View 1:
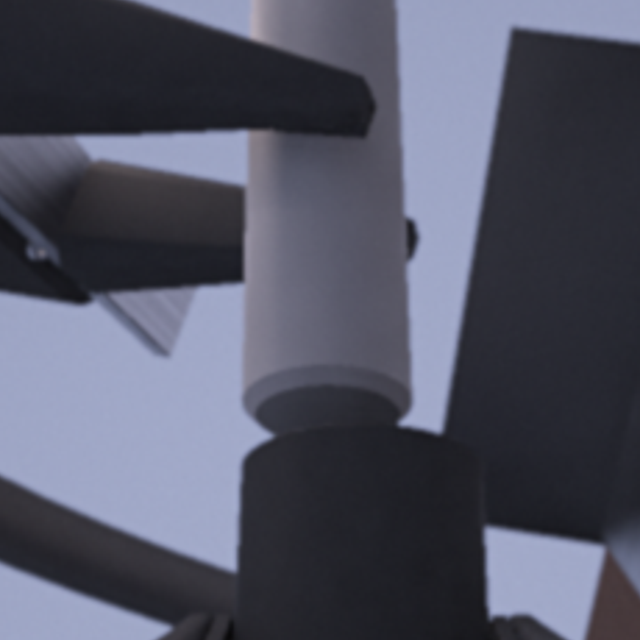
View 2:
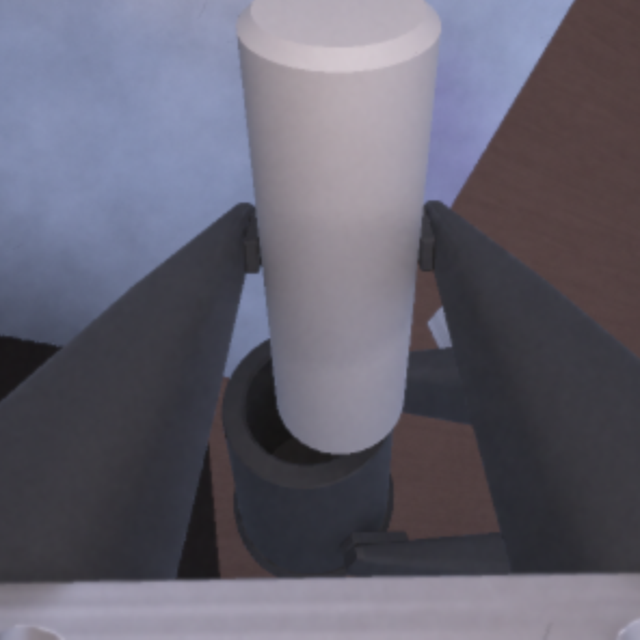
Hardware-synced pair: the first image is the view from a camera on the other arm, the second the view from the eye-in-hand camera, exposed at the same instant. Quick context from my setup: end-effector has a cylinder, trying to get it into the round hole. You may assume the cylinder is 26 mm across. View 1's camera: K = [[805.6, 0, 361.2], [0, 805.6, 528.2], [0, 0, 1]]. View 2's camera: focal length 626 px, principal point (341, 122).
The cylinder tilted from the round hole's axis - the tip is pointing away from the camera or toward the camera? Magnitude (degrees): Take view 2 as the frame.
1 degree away

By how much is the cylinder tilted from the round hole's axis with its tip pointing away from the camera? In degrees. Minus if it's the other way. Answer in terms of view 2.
1

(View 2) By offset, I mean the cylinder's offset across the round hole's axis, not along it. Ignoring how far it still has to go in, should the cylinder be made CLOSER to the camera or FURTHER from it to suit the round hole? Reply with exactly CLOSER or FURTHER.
FURTHER

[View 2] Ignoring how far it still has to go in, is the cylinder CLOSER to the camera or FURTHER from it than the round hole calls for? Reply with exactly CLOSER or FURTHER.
CLOSER

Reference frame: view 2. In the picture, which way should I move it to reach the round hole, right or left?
left

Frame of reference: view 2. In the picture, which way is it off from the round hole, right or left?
right
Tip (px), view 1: (327, 417)
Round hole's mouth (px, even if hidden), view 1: (361, 470)
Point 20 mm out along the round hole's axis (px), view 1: (361, 354)
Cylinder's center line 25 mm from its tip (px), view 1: (326, 273)
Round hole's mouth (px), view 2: (308, 398)
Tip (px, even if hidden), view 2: (340, 395)
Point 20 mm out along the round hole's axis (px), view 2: (305, 339)
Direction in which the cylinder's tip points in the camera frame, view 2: [0.00, 0.82, 0.58]
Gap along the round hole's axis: 6.4 mm
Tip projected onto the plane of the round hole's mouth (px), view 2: (340, 412)
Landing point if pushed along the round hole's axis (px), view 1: (327, 456)

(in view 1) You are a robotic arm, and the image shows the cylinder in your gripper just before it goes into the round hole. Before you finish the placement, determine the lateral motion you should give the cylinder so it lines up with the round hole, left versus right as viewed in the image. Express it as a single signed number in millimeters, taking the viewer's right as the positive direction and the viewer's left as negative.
+5.3 mm

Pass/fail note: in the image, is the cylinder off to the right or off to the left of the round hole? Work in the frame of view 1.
Off to the left

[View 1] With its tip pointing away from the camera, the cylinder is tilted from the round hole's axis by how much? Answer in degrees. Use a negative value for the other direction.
0

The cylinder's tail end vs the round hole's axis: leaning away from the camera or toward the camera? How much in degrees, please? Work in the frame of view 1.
0 degrees

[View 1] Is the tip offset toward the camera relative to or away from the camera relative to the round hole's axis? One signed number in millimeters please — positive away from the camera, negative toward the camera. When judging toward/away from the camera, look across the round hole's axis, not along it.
-5.5

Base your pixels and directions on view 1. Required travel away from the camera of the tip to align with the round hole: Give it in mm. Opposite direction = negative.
5.5
